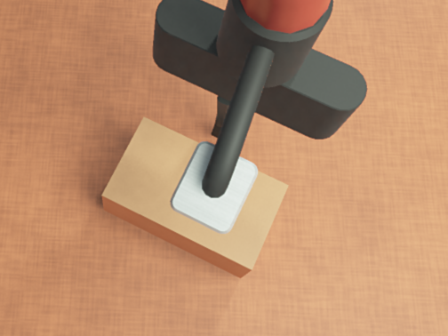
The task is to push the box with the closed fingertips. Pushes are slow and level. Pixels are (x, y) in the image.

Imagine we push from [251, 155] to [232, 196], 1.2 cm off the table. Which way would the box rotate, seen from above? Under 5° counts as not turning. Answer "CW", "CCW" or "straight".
CW
